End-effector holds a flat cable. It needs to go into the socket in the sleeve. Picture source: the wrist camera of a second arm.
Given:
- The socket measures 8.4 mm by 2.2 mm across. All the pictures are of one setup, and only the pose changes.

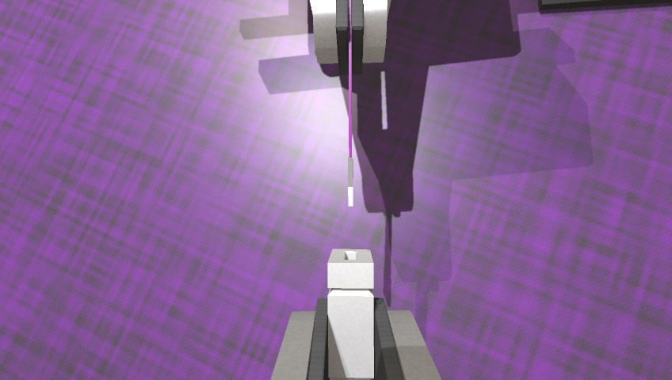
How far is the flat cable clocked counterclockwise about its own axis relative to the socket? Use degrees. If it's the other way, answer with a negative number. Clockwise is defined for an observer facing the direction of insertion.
0
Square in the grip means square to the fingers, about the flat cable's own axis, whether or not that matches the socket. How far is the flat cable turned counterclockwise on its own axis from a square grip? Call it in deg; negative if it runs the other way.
0
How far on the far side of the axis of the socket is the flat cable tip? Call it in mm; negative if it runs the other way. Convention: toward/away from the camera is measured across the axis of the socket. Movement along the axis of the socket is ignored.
0.0
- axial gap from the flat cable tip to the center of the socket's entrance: 10.9 mm

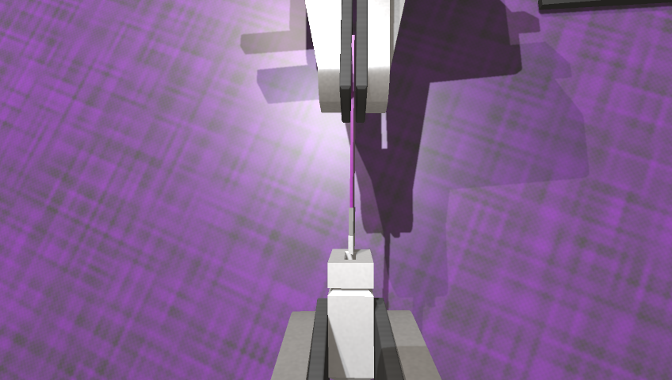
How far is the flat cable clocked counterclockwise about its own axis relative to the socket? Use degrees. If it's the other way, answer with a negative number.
-3
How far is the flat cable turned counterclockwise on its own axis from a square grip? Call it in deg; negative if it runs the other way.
-3
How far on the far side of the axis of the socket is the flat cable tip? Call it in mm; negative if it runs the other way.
3.1
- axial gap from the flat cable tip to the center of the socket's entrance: 0.2 mm

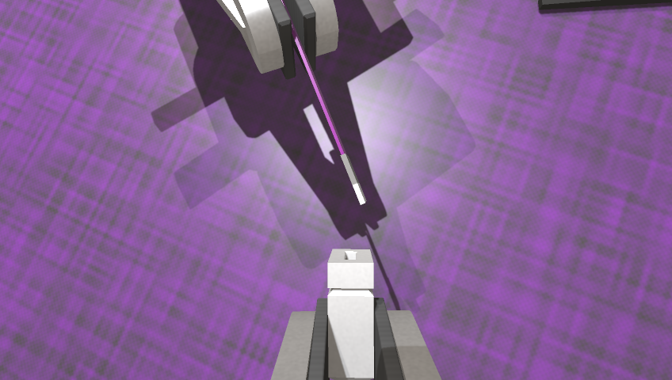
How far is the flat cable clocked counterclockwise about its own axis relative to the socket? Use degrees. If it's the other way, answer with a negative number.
-4
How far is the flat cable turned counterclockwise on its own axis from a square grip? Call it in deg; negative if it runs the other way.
-17
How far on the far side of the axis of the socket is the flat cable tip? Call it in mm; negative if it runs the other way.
-6.6
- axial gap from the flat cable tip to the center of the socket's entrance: 11.7 mm
